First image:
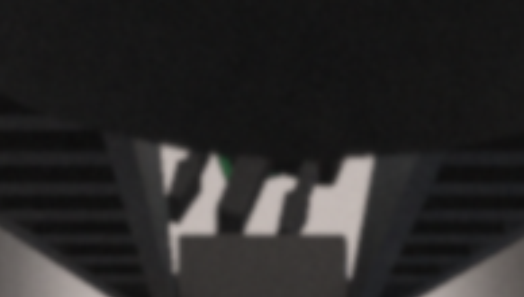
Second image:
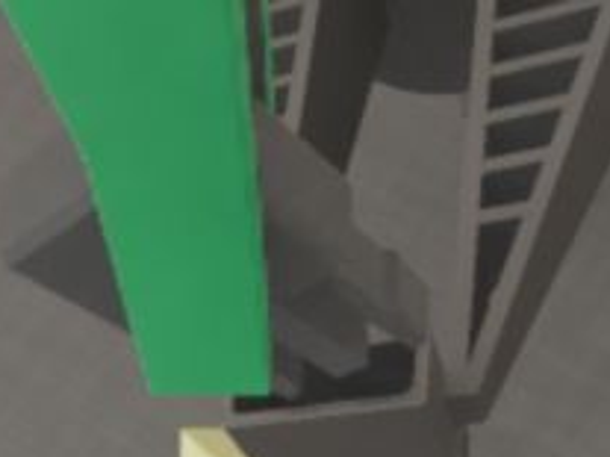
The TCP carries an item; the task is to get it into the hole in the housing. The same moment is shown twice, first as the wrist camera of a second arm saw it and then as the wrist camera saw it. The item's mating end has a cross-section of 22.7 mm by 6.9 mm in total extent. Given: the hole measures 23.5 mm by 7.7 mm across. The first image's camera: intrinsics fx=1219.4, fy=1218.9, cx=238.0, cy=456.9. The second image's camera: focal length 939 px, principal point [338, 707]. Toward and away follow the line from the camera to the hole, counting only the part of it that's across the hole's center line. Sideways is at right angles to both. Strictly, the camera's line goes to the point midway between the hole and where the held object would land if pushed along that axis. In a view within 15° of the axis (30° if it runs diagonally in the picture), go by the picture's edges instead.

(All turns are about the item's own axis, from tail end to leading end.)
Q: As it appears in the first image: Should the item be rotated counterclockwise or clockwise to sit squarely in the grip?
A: clockwise
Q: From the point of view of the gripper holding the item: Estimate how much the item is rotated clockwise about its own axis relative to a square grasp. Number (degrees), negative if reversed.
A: +10.1
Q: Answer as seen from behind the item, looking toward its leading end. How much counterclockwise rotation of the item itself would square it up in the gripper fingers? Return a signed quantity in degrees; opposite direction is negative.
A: +10.1
